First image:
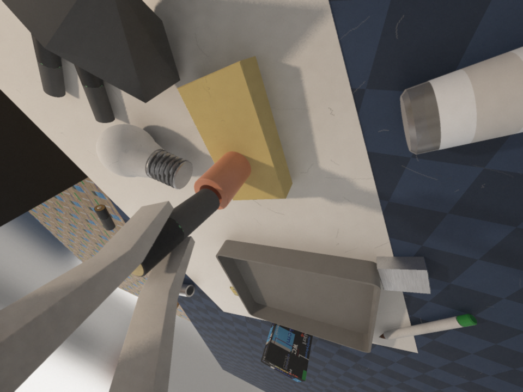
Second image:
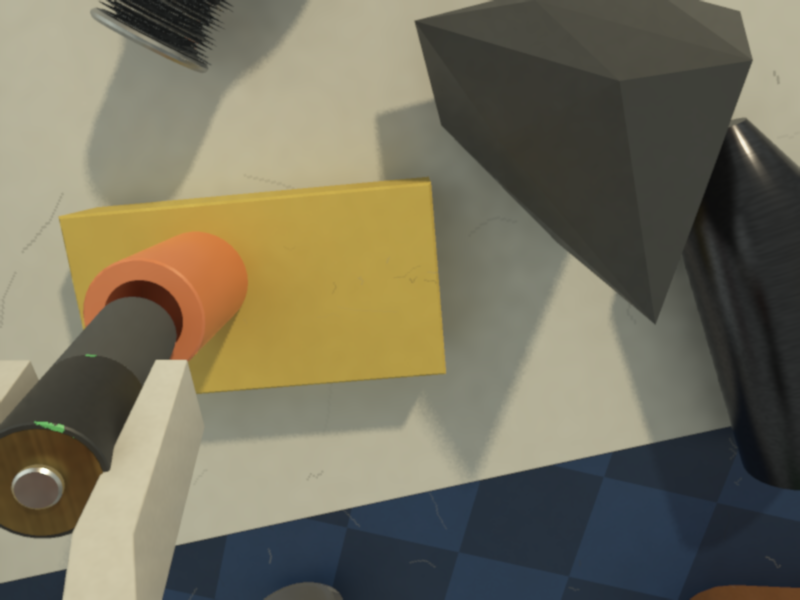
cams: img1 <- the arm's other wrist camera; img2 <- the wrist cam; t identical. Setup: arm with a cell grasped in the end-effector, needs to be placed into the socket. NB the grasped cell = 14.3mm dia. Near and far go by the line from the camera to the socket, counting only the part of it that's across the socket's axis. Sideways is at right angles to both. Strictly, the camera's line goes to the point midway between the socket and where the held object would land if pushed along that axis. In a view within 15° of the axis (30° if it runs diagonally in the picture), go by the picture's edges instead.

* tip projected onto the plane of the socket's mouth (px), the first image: (213, 195)
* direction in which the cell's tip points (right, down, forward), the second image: [-0.18, -0.27, 0.95]
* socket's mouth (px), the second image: (143, 318)

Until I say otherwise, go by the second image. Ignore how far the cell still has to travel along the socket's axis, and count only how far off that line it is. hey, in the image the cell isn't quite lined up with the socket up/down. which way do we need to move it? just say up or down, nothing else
up

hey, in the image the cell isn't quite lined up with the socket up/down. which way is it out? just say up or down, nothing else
down
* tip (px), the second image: (135, 334)
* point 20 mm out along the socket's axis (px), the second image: (92, 353)
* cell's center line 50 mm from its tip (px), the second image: (40, 483)

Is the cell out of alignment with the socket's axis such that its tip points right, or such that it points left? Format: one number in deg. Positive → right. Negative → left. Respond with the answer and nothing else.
-11

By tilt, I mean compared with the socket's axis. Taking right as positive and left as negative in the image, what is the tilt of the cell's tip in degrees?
-11°
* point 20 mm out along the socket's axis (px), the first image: (189, 218)
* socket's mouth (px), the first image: (210, 195)
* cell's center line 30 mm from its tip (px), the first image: (170, 230)
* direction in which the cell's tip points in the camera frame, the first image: [0.37, -0.44, 0.82]
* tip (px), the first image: (209, 199)

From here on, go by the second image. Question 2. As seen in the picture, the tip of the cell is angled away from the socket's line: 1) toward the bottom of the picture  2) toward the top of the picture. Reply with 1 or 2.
2
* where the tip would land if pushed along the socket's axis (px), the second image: (144, 328)

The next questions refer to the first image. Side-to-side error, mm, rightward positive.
1.1 mm

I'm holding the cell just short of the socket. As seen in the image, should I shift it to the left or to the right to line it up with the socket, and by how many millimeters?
To the left, 1.1 mm

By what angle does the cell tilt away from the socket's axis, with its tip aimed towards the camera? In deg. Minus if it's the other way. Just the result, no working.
-8

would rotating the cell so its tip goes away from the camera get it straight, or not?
no
